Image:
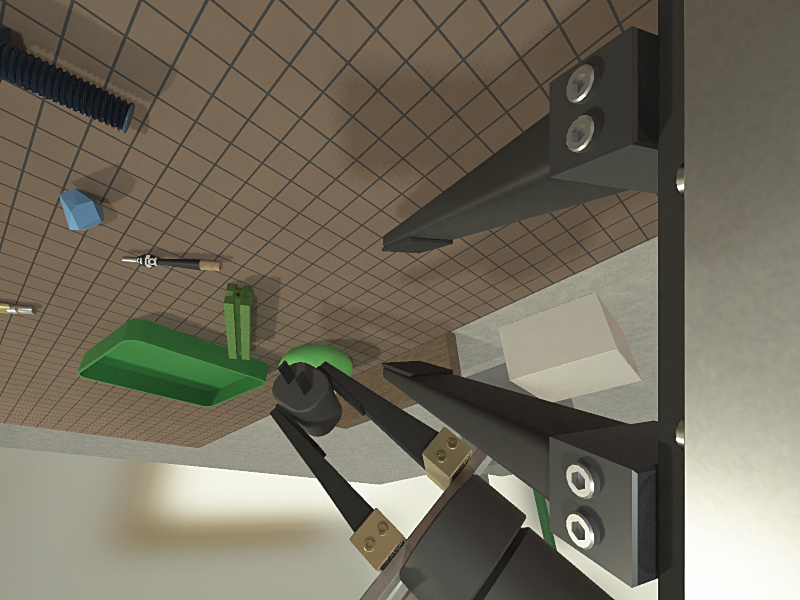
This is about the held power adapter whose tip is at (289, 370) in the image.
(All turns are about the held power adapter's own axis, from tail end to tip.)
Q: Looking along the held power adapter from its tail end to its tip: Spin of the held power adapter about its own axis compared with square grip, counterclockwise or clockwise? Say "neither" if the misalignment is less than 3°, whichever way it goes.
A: Clockwise
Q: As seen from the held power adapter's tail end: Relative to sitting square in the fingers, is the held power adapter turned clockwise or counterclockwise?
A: Clockwise
